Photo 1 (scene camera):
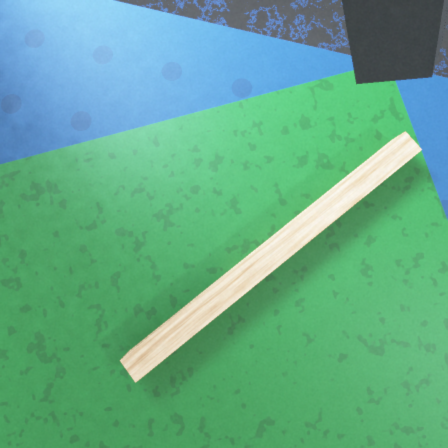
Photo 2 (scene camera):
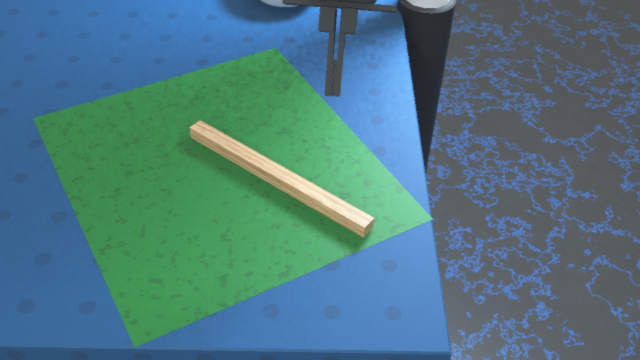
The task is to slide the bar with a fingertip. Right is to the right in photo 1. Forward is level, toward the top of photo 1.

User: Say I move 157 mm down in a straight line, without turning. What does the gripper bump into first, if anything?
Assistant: The table
